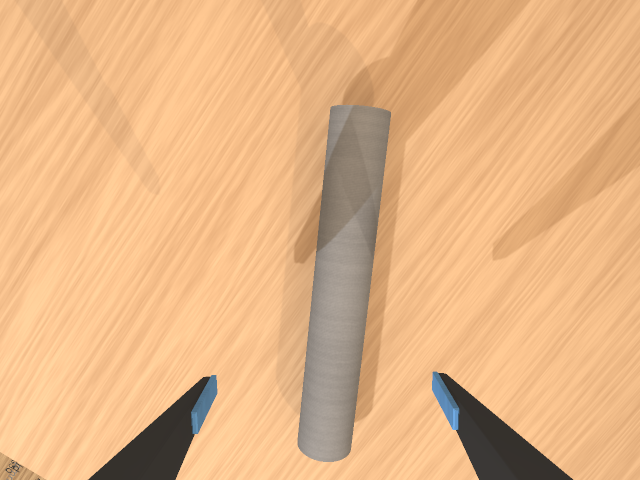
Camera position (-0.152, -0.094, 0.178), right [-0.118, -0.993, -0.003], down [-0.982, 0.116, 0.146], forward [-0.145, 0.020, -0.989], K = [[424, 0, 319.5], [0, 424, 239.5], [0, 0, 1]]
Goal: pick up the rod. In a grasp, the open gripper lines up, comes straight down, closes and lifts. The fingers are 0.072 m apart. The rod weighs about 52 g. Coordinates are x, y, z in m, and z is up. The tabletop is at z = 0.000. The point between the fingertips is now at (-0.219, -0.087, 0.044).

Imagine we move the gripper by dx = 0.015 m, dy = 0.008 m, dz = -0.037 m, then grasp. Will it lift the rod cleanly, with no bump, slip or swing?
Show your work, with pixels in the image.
Open fingertips: (214, 310) and (386, 307)
Their height above the table: 0.007 m
Way in: clear.
The fingers overlap it by 0.016 m from their tips.
Width at the pads: 0.024 m
Once gripped, the pads press on it about 10° from head-on.
Weight: about 52 g
Center of mass: (341, 287), 0.010 m horizontally from the middle of where it's gripped
The pads can hold that.
Answer: Yes.
